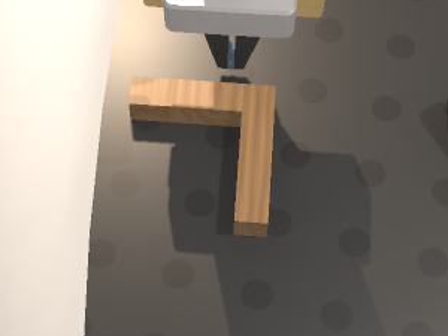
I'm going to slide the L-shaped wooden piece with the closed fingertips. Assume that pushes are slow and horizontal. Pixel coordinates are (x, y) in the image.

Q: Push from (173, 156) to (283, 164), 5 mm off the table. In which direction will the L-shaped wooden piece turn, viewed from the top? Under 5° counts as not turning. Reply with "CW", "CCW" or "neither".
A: CCW
